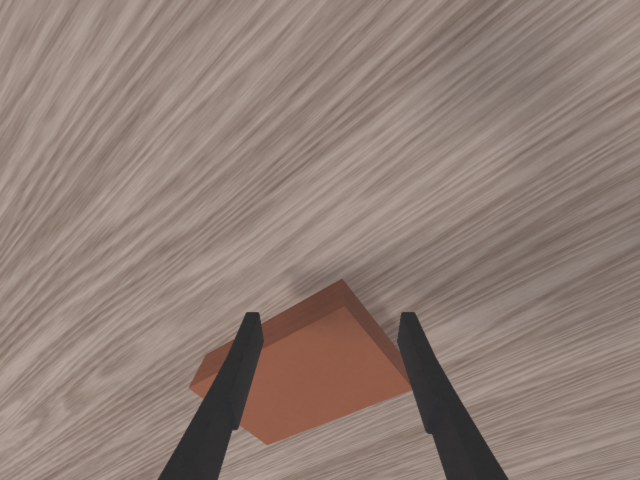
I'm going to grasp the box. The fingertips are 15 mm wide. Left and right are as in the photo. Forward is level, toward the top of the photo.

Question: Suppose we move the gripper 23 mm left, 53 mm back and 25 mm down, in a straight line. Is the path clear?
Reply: No.
